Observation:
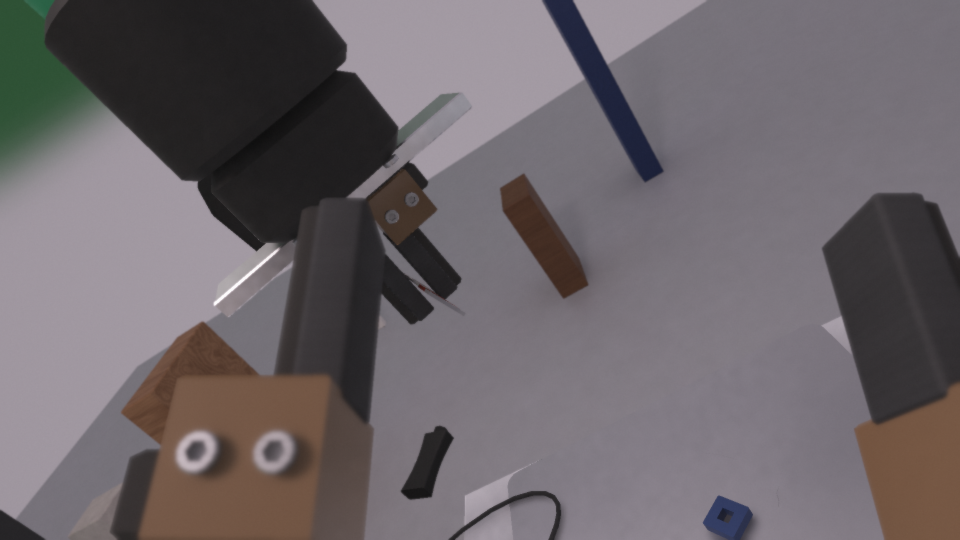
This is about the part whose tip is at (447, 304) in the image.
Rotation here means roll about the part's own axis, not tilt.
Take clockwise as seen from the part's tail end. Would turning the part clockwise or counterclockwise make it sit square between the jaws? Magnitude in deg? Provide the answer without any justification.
counterclockwise, 15°

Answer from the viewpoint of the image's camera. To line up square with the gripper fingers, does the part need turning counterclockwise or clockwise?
clockwise
